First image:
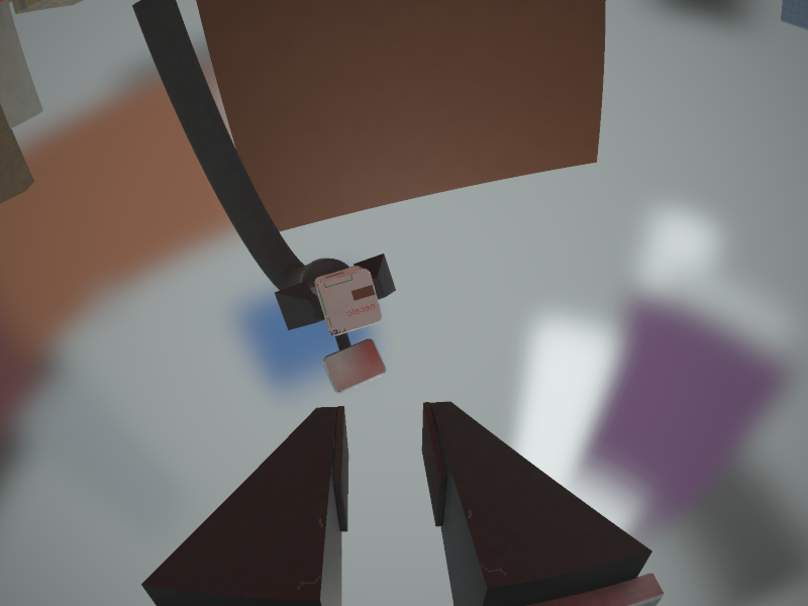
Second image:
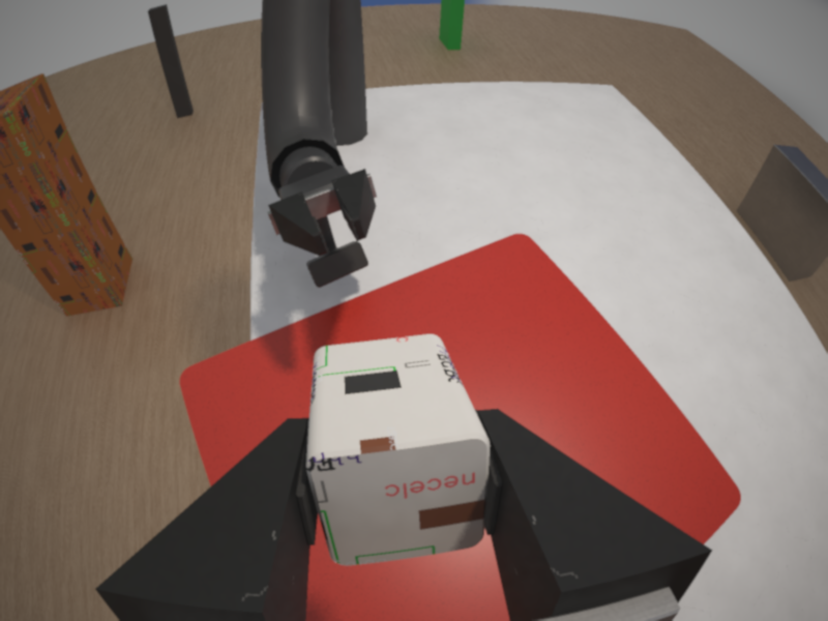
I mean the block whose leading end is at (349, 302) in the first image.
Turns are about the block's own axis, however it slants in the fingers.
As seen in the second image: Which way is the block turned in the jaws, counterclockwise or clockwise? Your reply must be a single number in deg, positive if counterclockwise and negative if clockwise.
3
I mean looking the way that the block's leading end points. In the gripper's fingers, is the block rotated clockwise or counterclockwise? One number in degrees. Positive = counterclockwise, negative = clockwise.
3
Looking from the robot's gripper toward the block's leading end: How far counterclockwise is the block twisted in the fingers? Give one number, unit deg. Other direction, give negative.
3
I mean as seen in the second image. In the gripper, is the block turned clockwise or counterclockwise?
counterclockwise
